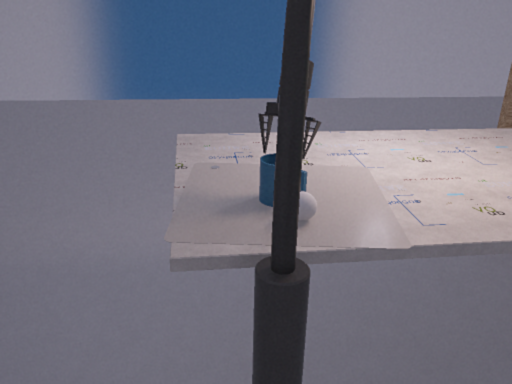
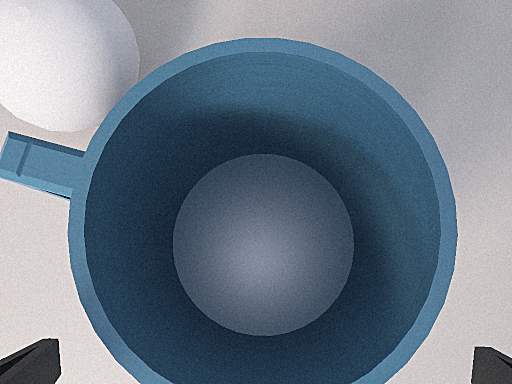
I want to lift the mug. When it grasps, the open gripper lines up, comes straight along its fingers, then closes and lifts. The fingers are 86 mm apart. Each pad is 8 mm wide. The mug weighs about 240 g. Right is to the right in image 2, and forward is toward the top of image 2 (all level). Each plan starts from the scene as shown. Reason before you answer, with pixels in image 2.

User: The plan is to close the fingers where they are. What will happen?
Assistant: Open fingertips: (59, 356) and (472, 364)
Their height above the table: 92 mm
Way in: clear.
The fingers overlap it by 5 mm from their tips.
They meet a corner or a slope.
That's too steep for friction to hold.
Answer: It slips out as the fingers close.

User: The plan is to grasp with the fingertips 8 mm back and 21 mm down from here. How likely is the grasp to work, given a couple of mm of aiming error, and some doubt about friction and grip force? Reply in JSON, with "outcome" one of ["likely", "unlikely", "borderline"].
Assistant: Open fingertips: (95, 371) and (435, 378)
Their height above the table: 71 mm
Way in: clear.
The fingers overlap it by 22 mm from their tips.
They meet a corner or a slope.
That's too steep for friction to hold.
Answer: {"outcome": "unlikely"}

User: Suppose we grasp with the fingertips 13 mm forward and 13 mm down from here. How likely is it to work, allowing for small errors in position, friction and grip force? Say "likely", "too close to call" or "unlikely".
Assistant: Open fingertips: (88, 290) and (444, 296)
Their height above the table: 80 mm
Way in: clear.
The fingers overlap it by 18 mm from their tips.
Width at the pads: 76 mm
Once gripped, the pads press on it about 20° from head-on.
Weight: about 240 g
Center of mass: (245, 230)
The pads can hold that.
Answer: likely
